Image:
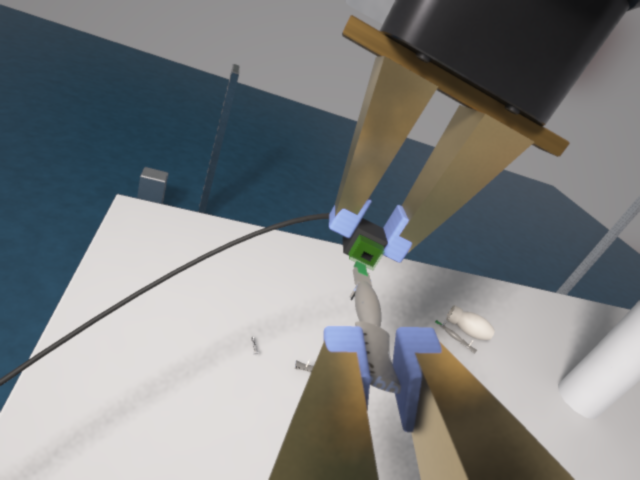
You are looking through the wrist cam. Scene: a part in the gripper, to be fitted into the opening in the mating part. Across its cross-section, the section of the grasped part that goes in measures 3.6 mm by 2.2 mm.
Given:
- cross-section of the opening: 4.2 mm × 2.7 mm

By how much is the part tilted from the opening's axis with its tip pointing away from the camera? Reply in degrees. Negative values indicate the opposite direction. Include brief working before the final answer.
If it were straight, the part would be seen about 26° from end-on
It's seen about 28° from end-on
Its tail end leans 28 - 26 = 2° farther from the camera, so its tip points closer to the camera
Answer: -2
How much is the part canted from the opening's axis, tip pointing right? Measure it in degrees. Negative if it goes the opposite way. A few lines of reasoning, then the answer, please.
Tip at (359, 265)
50 mm back along its center line: (378, 360)
If it were straight, that would be at (372, 357)
The difference has a component of 5.9 px right
At about 4.18 px/mm, that's 5.9 / 4.18 = 1.4 mm
Its tail end leans asin(1.4 / 50) = 2° that way, so its tip points left
Answer: -2
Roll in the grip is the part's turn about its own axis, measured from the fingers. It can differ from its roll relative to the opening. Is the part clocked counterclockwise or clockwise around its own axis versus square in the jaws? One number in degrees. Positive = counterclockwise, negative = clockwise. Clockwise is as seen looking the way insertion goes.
-25
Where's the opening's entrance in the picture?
(367, 256)
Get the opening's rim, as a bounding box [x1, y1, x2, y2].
[360, 250, 373, 261]
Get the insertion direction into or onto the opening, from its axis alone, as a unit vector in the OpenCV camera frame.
[0.03, -0.39, 0.92]
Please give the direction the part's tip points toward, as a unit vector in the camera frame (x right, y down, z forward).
[-0.01, -0.41, 0.91]
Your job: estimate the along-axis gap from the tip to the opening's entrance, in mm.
6.7 mm
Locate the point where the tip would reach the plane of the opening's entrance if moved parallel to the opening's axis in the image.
(358, 256)
